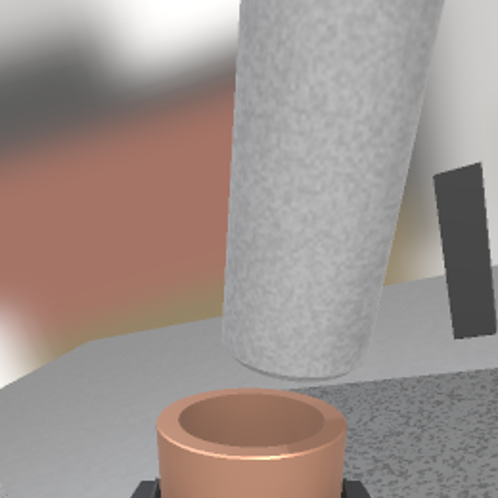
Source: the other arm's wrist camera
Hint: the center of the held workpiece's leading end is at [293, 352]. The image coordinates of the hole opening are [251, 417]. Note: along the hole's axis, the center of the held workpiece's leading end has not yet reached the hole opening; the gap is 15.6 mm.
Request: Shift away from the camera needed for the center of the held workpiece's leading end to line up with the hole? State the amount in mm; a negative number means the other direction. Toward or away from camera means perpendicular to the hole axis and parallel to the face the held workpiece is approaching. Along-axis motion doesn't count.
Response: +3.7
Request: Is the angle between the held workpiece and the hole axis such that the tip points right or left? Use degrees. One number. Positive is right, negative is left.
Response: -4
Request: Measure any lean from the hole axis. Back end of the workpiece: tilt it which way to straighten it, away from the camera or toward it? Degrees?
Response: Away from the camera, 10°
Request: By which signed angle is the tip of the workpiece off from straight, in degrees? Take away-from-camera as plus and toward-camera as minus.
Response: +10°
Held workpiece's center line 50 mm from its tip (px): [334, 47]
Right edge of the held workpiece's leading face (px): [355, 358]
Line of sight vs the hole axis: 69°
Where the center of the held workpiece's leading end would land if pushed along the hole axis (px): [290, 424]
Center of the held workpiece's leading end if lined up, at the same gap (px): [252, 347]
